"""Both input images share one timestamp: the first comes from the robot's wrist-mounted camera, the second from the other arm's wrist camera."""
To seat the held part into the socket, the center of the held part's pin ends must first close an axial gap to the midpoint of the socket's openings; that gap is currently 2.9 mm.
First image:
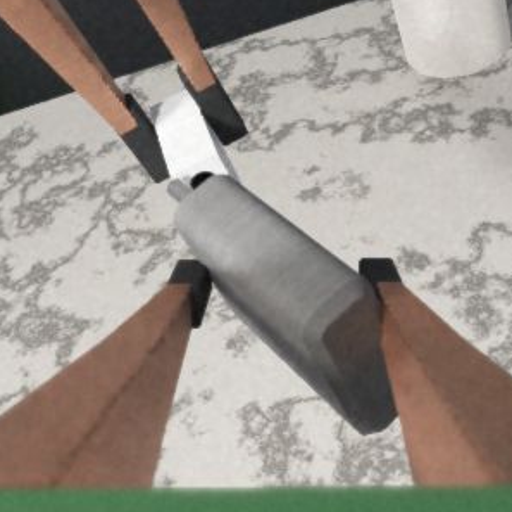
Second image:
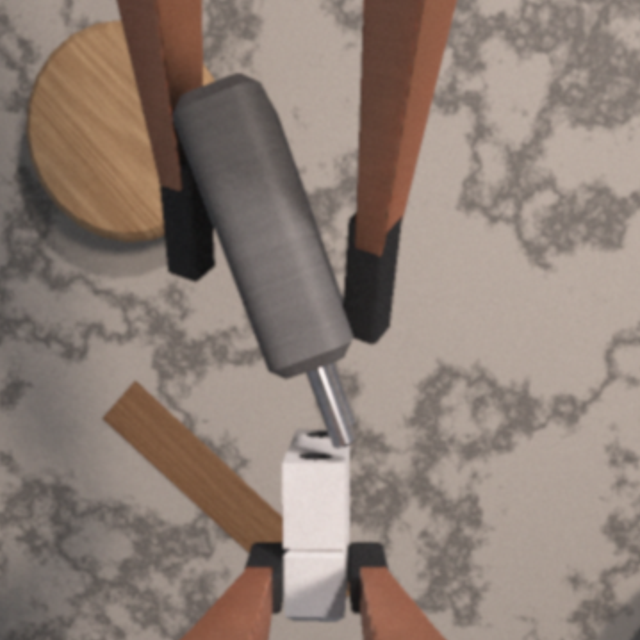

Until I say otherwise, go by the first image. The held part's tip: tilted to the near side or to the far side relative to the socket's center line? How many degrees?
far side, 1.5 deg
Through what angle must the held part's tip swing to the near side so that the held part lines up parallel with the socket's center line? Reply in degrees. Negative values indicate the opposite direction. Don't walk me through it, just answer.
1.5
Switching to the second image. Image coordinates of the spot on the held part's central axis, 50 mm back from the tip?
(250, 173)
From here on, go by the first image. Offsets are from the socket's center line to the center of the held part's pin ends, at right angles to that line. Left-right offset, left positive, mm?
6 mm
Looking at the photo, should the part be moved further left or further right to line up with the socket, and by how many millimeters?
Further right, 6 mm
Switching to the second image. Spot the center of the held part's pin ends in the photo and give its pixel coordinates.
(346, 436)
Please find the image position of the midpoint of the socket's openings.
(318, 445)
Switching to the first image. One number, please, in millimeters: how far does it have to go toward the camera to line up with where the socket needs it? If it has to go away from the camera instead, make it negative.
-4 mm
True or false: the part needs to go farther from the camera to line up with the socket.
True
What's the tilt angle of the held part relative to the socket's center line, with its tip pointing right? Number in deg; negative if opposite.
-20.0
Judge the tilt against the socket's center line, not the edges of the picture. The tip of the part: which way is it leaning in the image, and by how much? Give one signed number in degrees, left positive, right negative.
20.0°
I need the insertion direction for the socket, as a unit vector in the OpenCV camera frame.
[-0.28, -0.59, 0.76]
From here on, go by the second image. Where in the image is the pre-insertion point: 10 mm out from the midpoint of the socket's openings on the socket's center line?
(318, 394)
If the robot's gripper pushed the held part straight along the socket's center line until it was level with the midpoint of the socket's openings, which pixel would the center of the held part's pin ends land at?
(346, 451)
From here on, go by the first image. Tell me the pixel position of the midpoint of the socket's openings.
(220, 211)
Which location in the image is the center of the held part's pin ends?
(192, 214)
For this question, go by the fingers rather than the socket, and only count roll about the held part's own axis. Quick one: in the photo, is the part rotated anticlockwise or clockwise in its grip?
It's rotated anticlockwise in its grip.
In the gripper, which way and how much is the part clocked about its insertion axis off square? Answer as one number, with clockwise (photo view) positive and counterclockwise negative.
-24.2°
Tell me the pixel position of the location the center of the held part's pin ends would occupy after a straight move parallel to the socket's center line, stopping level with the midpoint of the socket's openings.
(190, 207)
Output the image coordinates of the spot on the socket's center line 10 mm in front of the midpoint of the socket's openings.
(230, 238)
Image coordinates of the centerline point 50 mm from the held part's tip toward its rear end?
(328, 332)
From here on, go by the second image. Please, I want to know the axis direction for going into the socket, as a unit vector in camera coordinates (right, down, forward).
[0.00, 0.96, 0.27]
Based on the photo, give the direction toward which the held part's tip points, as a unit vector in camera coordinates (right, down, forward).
[0.34, 0.92, 0.20]
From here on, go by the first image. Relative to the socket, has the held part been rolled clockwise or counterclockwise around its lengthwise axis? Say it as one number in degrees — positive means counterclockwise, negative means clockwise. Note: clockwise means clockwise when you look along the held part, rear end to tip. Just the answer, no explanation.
1.0
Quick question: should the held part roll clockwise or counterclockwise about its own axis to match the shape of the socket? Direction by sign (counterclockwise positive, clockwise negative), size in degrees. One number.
-1.0
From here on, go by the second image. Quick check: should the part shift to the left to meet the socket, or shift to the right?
It should shift to the left.
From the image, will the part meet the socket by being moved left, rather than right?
Yes
